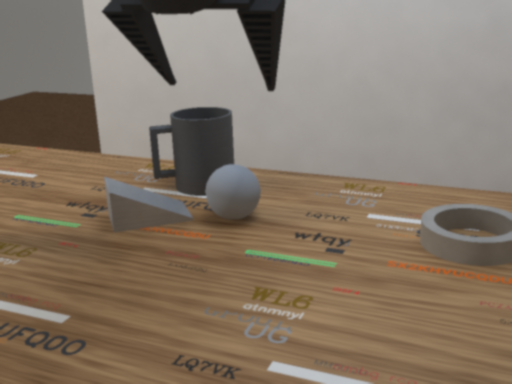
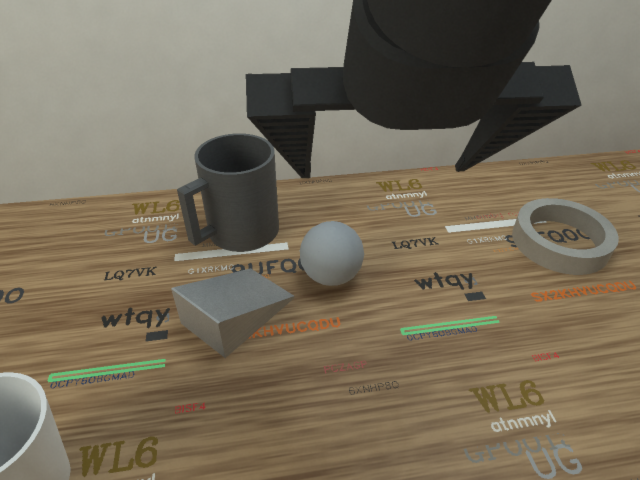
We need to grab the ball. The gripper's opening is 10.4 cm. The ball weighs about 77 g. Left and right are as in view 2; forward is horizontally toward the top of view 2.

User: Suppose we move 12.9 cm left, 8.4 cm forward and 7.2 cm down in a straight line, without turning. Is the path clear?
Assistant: Yes.
